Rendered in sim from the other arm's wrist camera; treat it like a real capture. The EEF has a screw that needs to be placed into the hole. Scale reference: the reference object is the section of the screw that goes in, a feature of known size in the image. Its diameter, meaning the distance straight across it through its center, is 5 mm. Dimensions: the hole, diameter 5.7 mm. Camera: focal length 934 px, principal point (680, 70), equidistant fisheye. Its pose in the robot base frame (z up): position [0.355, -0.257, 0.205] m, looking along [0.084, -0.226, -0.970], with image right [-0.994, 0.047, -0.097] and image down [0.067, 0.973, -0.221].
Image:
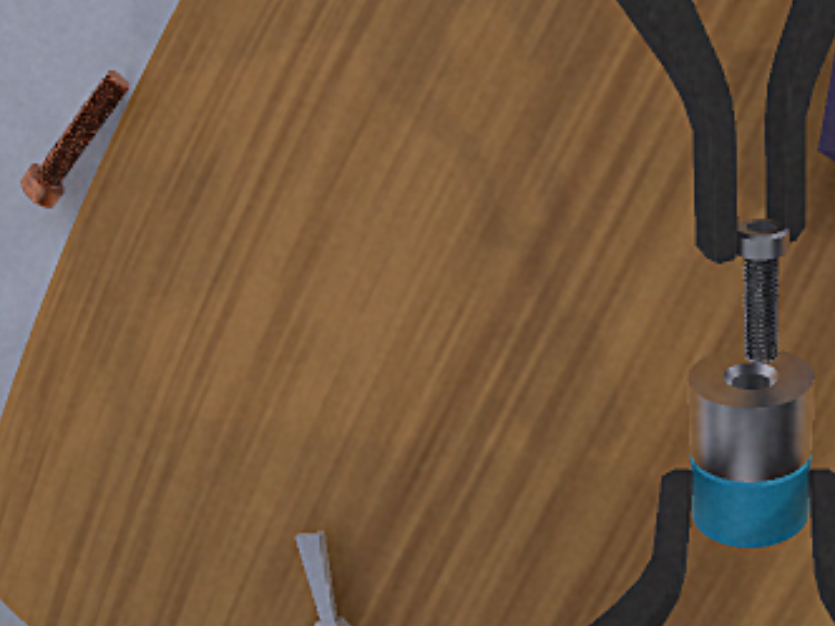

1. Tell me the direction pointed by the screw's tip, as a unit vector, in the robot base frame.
[0.05, 0.92, -0.39]

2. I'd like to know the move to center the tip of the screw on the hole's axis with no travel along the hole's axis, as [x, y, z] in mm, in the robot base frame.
[1.4, 0.0, 0.2]

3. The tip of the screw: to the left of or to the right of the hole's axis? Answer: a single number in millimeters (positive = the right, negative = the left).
1.4

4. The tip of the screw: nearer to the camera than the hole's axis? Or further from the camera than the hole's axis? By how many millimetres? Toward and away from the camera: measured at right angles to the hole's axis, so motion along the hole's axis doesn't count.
further, 0.2 mm

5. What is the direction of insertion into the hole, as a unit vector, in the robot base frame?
[0.05, 0.92, -0.39]

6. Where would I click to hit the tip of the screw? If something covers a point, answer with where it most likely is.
(761, 356)

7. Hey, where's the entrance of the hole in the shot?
(751, 375)

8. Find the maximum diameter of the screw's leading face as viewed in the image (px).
33 px

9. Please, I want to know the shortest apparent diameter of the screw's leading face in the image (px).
15 px

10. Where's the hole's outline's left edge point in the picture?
(731, 375)

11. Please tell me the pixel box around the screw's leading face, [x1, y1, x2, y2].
[744, 348, 777, 363]

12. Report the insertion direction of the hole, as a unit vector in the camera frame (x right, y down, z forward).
[0.03, 0.98, 0.18]

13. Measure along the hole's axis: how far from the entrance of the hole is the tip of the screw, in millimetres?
3.2 mm

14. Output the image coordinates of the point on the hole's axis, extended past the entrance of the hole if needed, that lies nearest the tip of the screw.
(751, 356)

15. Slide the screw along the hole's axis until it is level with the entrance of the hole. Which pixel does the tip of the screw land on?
(761, 375)

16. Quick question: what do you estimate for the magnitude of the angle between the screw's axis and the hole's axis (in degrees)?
0 deg
